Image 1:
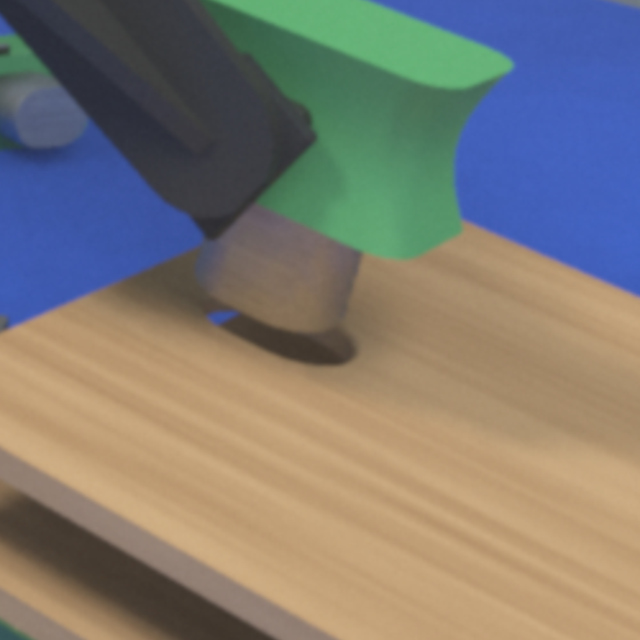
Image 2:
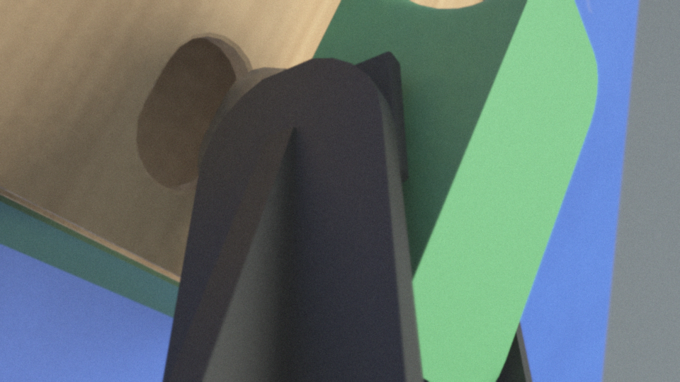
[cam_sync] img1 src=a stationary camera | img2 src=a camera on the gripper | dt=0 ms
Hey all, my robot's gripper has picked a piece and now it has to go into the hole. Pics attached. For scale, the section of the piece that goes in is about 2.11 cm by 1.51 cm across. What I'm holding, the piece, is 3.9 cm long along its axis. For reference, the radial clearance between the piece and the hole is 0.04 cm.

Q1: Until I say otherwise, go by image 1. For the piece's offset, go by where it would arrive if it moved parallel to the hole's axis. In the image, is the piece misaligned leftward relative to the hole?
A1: Yes

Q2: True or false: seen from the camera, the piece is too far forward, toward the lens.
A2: True

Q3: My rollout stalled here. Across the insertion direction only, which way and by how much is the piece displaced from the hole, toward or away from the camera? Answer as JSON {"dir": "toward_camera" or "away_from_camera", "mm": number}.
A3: {"dir": "toward_camera", "mm": 4.5}

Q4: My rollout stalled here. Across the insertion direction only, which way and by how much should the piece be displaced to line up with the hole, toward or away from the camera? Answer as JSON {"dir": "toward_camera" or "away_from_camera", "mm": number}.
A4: {"dir": "away_from_camera", "mm": 4.5}
